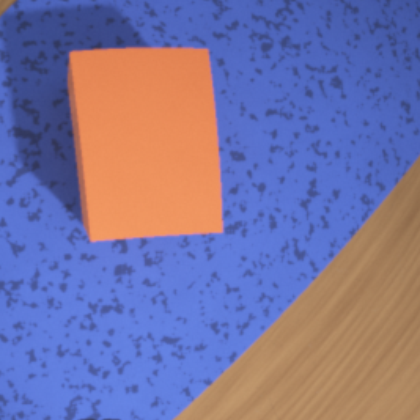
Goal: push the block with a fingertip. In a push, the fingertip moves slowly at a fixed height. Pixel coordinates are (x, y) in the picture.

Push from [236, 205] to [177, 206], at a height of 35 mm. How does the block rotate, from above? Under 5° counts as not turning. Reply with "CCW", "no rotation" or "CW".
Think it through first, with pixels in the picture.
In the picture, it goes mostly left.
The center of mass is at [138, 145].
The push's line passes below the center of mass.
Pushing left, below the center of mass, turns it clockwise.
Answer: CW
